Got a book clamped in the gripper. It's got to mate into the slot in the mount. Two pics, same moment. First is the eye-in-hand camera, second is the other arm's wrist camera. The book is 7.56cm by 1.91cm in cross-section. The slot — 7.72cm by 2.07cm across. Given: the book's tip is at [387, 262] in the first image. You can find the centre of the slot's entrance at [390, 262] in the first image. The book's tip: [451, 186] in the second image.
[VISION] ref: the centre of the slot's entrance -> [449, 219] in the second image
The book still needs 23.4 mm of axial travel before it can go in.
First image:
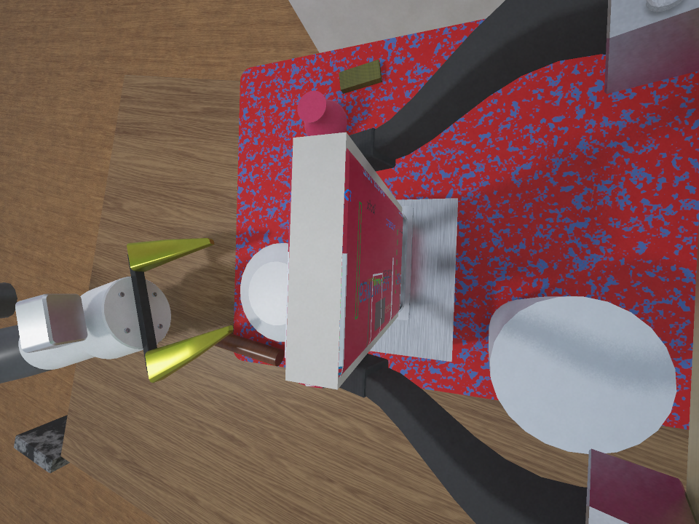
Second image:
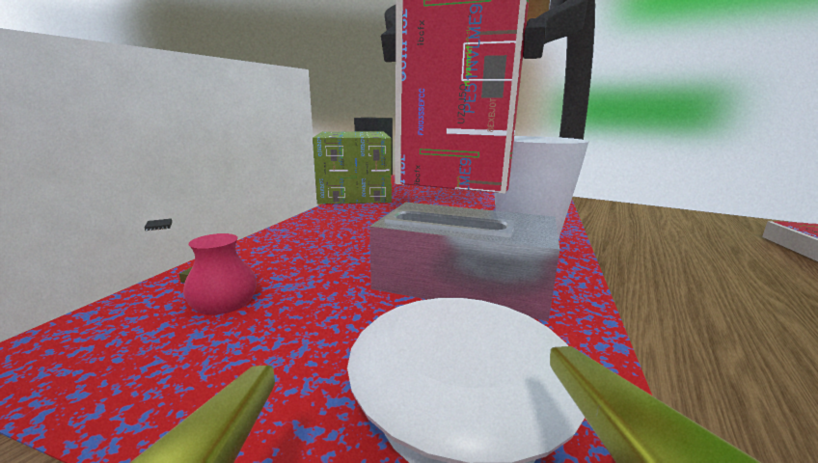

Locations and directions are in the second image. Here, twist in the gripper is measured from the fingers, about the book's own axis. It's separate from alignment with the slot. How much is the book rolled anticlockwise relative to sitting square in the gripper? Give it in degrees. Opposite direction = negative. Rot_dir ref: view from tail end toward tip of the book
0
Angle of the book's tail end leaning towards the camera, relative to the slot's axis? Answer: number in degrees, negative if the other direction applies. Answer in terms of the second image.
0
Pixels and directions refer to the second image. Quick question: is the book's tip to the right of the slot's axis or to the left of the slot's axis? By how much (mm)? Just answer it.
0 mm
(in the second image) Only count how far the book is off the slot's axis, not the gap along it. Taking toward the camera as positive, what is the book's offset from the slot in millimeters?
-2 mm
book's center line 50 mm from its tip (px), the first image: [370, 262]
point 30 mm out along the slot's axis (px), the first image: [383, 262]
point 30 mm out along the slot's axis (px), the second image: [451, 176]
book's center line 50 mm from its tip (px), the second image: [455, 108]
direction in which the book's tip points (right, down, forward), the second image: [-0.02, 0.95, 0.32]
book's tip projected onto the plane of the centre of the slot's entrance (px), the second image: [449, 218]
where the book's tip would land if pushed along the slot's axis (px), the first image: [393, 262]
